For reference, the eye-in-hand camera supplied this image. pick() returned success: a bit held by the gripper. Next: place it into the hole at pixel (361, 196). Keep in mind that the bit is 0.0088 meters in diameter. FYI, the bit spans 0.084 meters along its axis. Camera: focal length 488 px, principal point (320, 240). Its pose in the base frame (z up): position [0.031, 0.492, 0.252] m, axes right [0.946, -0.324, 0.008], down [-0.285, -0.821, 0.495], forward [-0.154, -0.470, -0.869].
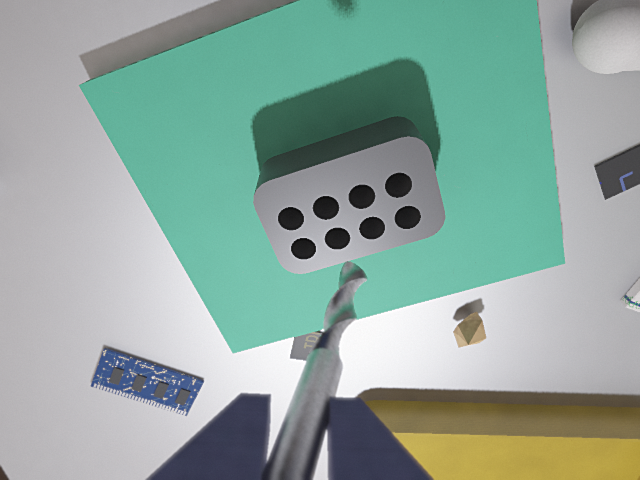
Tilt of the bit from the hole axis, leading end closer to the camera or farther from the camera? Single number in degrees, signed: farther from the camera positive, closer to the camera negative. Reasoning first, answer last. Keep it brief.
Leading end at (355, 270)
50 mm back along its center line: (322, 372)
If it were straight, that would be at (371, 390)
The difference has a component of 19.7 px closer to the camera
At about 3.2 px/mm, that's 19.7 / 3.2 = 6.2 mm
Its rear end leans asin(6.2 / 50) = 7° that way, so its leading end points farther from the camera
Answer: 7
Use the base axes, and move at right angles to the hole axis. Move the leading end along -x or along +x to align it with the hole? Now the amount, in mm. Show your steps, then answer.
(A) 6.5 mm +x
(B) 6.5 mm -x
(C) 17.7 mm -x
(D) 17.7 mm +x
Move right ≈ 6.4 mm, along [0.99, -0.15, 0.00]
Move farther from the camera ≈ -0.9 mm, along [-0.15, -0.99, 0.00]
x: 6.4 × 0.99 + -0.9 × -0.15 = 6.5 mm
Answer: A
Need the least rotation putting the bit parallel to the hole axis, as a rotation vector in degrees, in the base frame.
[9, 11, 0]
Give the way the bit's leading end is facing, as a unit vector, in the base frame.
[0.18, -0.15, -0.97]
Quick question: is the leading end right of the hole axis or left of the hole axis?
Left
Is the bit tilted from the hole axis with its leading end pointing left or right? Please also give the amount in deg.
12 degrees right
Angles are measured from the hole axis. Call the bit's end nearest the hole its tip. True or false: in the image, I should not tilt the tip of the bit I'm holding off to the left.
False
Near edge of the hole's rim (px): (359, 184)
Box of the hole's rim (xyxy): [348, 184, 375, 208]
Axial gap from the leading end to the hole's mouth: 51.6 mm
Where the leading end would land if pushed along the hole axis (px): (346, 201)
